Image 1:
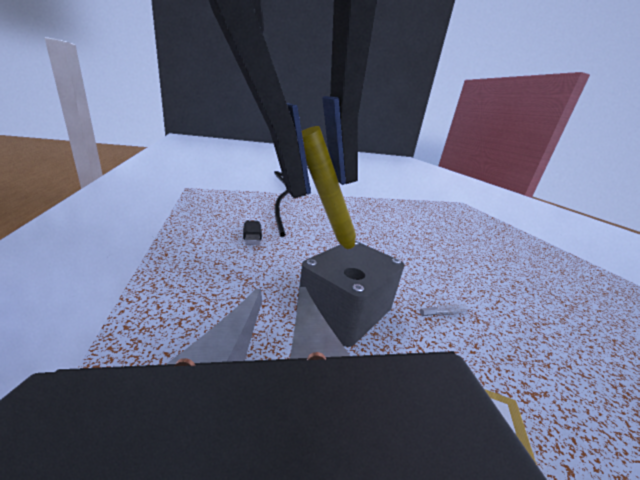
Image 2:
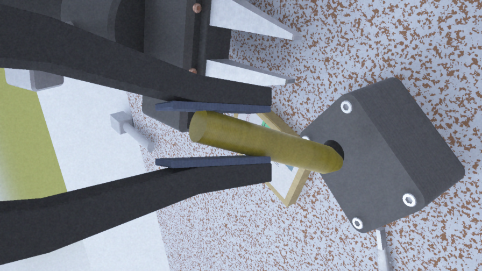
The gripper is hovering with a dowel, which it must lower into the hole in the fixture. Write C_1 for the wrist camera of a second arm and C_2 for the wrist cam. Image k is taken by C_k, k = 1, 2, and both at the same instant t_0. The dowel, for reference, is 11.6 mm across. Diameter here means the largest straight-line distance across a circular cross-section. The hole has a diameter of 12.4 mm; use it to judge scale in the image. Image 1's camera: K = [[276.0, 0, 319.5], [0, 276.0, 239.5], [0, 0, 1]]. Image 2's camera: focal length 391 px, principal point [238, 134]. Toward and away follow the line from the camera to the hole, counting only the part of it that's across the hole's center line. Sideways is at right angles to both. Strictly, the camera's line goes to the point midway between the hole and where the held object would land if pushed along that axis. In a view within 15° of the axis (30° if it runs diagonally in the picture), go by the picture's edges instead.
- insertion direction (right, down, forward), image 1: [-0.13, 0.90, 0.43]
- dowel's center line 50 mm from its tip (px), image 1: [320, 168]
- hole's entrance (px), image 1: [354, 273]
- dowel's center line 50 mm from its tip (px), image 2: [241, 136]

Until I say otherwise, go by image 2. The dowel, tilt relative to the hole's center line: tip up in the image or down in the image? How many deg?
down, 27°

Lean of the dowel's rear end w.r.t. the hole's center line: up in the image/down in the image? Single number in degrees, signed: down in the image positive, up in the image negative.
-27
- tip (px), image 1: [349, 245]
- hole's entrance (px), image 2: [333, 152]
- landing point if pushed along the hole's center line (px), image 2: [354, 153]
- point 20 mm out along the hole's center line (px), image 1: [361, 242]
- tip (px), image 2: [336, 162]
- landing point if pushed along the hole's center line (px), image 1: [346, 263]

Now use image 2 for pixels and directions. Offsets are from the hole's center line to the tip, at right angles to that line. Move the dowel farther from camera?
Yes
